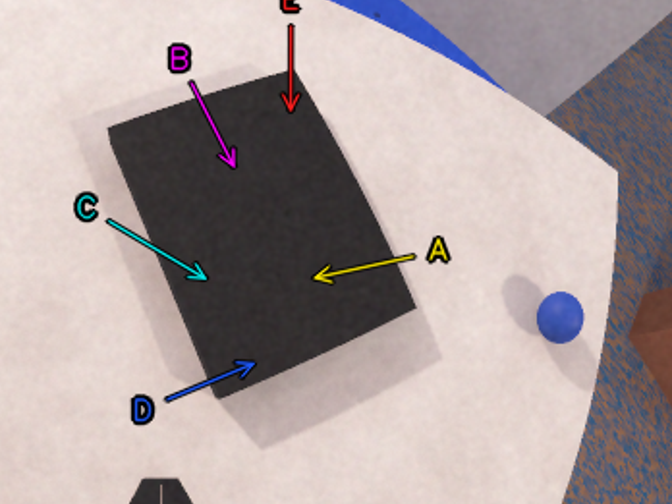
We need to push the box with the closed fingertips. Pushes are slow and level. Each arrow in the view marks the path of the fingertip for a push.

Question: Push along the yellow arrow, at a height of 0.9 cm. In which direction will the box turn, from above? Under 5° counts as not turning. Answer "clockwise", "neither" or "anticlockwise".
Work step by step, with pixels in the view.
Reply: The push goes from [413, 256] to [315, 277].
In the view, it goes mostly left.
The center of mass is at [260, 220].
The push's line passes below the center of mass.
Pushing left, below the center of mass, turns it clockwise.
Answer: clockwise
